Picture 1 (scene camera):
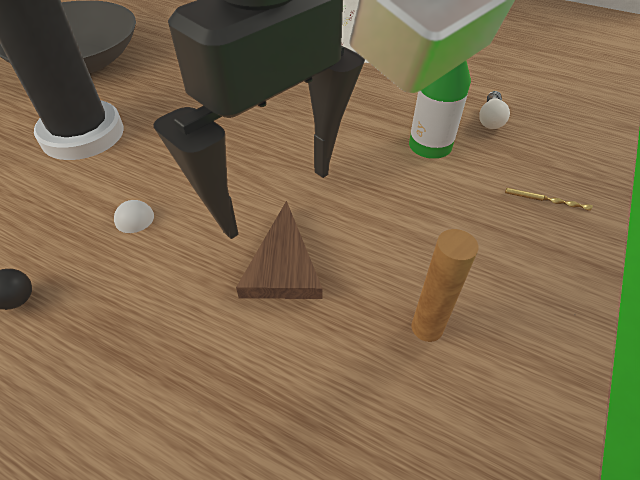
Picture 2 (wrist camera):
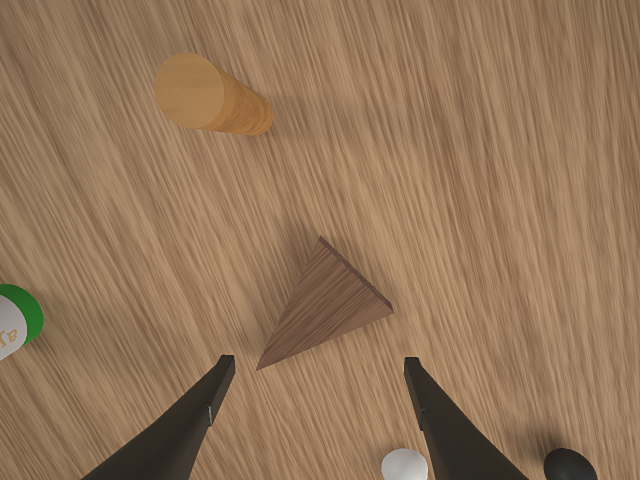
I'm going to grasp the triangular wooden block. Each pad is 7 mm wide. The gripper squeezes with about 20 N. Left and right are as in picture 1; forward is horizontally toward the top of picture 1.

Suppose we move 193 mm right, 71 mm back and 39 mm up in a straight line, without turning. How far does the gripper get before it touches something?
All the way
